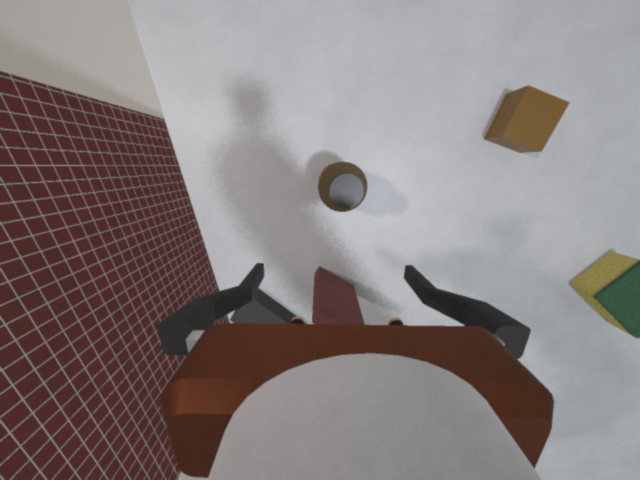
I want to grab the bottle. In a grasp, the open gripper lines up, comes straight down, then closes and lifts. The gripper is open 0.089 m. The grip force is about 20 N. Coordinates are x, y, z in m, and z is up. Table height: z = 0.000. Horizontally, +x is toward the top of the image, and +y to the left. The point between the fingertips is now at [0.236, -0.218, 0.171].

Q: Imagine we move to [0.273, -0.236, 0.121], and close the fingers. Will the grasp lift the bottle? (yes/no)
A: no

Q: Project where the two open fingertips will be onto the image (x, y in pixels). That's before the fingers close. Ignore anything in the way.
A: [297, 201] and [409, 203]

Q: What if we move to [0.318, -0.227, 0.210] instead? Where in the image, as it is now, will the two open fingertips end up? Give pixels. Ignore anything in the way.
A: [246, 114] and [486, 118]

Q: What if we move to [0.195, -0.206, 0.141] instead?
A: [261, 301] and [371, 302]
